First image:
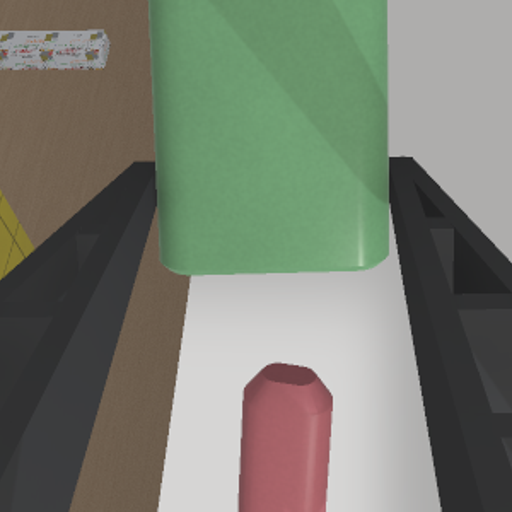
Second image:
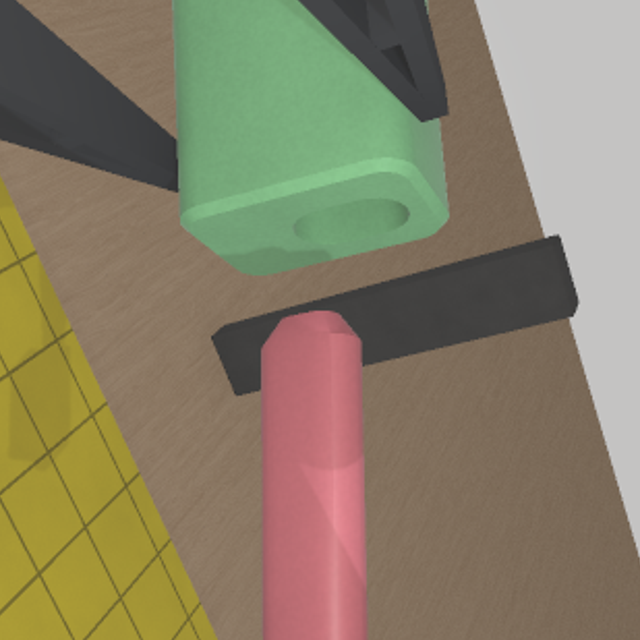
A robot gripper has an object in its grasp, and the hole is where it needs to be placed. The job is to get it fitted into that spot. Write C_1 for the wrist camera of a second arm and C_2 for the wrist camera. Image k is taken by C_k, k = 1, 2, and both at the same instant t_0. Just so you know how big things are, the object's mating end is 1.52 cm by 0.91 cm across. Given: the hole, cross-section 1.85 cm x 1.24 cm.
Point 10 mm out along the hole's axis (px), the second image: (355, 282)
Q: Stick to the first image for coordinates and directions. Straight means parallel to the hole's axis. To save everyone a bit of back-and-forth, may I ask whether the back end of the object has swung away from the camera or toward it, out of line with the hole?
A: Away
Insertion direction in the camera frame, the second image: [-0.07, -0.97, 0.25]
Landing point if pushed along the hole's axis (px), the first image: (286, 267)
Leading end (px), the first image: (289, 373)
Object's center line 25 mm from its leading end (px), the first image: (281, 505)
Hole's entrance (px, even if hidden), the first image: (306, 240)
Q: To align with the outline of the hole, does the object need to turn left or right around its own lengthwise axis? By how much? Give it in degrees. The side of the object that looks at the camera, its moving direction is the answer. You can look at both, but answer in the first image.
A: Right, 11°
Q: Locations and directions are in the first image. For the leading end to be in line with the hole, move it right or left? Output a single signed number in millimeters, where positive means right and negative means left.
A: +3.5
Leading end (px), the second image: (310, 318)
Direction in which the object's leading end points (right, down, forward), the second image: [-0.02, -0.98, 0.18]
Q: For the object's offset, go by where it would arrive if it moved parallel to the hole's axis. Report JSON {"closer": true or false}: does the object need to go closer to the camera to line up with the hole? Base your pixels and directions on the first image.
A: {"closer": false}
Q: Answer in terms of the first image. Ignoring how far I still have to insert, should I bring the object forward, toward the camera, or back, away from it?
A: I should bring it back.
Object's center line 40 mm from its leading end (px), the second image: (314, 601)
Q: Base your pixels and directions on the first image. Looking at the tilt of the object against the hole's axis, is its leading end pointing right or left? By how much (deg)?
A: Right, 4°
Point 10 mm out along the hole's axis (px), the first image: (307, 294)
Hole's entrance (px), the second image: (351, 222)
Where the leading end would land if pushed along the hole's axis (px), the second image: (302, 199)
